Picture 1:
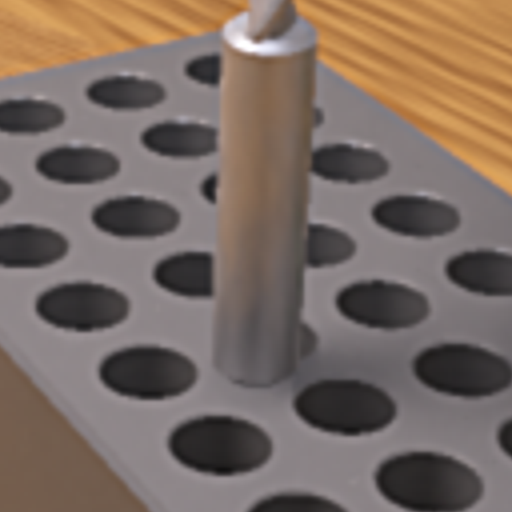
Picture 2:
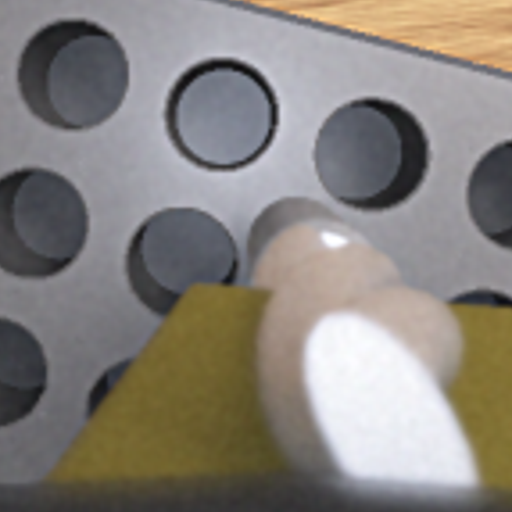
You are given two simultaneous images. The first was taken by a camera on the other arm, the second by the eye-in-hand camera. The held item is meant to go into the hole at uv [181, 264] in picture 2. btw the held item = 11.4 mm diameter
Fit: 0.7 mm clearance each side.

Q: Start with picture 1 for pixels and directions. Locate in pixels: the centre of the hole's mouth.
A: (345, 404)
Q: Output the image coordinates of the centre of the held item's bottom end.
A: (255, 367)
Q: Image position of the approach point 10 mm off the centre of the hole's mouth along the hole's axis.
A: (350, 336)
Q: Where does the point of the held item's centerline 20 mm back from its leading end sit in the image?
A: (261, 231)
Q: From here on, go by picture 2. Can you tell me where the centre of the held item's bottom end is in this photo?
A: (296, 244)
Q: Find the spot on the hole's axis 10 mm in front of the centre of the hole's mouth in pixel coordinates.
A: (177, 273)
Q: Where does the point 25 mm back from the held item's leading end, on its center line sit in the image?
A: (306, 264)
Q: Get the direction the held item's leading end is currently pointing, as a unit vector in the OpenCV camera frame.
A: [0.04, 0.01, 1.00]
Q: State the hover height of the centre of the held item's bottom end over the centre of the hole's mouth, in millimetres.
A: 0.1
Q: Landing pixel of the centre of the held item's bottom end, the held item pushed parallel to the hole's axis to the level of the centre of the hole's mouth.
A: (296, 244)
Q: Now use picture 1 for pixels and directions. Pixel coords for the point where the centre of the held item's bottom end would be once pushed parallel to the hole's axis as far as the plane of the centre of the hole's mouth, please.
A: (254, 368)
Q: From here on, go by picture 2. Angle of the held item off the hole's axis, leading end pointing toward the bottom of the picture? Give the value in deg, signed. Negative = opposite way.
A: 0
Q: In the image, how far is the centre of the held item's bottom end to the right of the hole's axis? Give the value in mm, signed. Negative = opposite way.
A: 13.4
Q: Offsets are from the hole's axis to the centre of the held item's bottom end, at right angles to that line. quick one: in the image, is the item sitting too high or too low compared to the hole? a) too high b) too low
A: a
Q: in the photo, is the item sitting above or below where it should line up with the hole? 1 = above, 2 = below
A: 1
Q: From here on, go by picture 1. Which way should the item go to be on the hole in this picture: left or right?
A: right
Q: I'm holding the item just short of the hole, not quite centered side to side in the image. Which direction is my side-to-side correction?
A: Rightward.
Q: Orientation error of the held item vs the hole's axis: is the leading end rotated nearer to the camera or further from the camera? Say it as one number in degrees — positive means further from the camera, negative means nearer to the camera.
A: 0
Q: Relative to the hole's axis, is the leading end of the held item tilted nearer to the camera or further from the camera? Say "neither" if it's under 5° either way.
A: neither
